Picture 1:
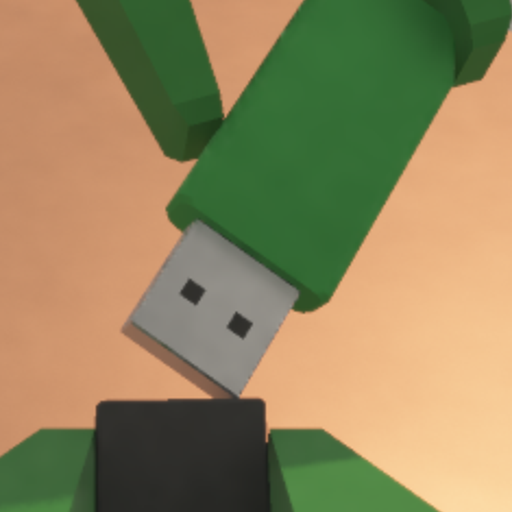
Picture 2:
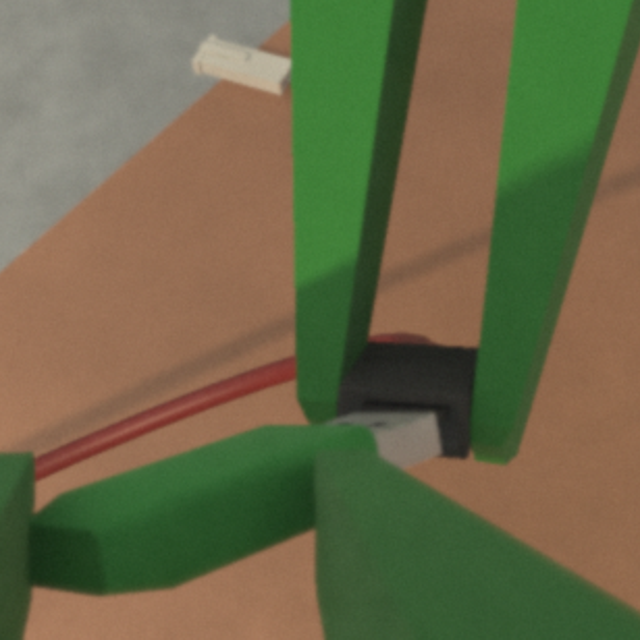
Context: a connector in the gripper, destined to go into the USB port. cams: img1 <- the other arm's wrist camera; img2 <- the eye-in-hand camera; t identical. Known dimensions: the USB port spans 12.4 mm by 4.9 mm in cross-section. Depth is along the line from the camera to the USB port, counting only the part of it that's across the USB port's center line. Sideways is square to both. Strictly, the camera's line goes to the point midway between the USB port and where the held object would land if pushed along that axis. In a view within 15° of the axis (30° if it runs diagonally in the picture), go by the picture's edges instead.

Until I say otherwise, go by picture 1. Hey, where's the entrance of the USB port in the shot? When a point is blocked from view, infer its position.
(178, 407)

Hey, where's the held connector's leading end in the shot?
(177, 365)

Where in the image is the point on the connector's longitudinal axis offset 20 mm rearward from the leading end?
(283, 193)

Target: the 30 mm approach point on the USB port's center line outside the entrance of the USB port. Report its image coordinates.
(170, 101)

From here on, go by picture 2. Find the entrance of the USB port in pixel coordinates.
(402, 423)

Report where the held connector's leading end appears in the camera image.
(397, 432)

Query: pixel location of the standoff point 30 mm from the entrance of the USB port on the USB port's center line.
(360, 516)

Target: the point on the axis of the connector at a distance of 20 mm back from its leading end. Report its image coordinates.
(268, 481)

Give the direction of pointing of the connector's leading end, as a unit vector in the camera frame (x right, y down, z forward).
[0.71, -0.04, 0.70]

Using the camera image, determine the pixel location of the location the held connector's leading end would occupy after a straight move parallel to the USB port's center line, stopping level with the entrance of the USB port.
(402, 422)

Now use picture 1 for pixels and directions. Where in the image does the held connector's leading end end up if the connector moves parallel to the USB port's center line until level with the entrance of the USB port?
(178, 407)

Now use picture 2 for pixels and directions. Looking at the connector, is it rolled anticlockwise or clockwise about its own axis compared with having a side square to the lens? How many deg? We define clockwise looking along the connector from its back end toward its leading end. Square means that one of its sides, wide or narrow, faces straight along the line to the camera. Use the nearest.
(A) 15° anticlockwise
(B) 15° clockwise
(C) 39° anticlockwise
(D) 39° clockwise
B

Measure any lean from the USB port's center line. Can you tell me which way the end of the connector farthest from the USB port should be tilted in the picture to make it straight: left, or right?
Right

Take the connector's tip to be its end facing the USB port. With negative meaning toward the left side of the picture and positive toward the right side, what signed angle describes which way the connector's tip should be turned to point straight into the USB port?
-29°

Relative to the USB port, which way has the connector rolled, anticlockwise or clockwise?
anticlockwise

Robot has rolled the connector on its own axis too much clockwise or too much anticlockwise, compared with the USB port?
anticlockwise

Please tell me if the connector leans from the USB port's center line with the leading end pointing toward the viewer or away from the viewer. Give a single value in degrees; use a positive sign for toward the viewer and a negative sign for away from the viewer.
16

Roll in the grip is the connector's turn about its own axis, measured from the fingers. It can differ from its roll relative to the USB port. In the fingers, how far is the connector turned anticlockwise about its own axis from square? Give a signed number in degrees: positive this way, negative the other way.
15

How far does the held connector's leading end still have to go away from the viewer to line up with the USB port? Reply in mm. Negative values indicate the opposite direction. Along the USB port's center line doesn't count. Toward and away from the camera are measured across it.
0.0

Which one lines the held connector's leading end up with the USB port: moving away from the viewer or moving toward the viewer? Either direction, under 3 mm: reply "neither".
neither
